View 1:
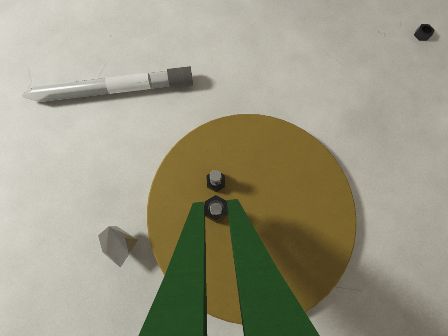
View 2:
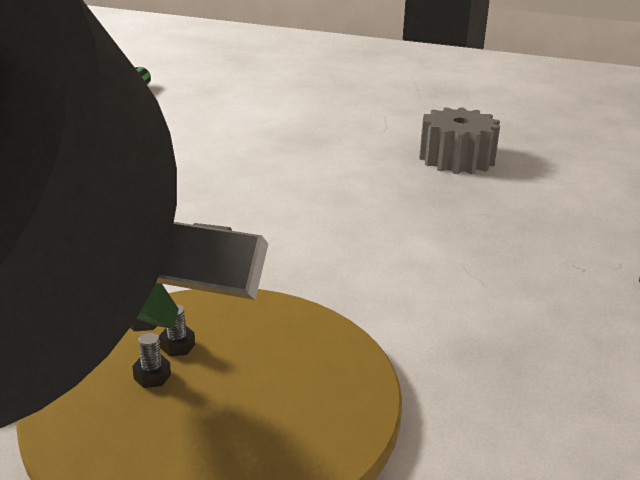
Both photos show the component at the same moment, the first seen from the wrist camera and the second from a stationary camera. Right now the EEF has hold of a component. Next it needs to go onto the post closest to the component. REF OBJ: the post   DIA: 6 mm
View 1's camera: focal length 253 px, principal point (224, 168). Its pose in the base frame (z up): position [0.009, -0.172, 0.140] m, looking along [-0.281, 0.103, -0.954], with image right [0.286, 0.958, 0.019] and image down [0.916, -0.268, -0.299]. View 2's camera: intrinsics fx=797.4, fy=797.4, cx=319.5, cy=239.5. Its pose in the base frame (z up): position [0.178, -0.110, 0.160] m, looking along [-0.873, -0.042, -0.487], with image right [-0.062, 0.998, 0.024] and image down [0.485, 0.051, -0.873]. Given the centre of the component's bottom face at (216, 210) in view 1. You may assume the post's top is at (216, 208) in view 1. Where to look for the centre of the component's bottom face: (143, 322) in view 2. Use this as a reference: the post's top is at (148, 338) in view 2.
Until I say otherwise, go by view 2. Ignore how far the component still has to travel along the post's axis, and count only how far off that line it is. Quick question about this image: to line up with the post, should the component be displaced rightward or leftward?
It should be displaced rightward.
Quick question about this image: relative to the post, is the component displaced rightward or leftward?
It's displaced leftward.
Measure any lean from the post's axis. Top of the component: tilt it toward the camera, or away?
Toward
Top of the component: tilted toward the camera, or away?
Away
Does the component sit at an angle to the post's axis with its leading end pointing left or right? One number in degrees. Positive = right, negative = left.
-1.8
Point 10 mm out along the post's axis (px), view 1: (215, 204)
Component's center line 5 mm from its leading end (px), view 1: (215, 207)
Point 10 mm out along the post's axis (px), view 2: (145, 310)
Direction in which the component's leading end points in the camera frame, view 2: [-0.04, 0.90, 0.43]
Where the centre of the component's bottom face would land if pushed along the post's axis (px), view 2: (145, 341)
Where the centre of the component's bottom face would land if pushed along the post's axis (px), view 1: (216, 212)
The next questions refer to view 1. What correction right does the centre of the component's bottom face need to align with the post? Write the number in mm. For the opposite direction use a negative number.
0
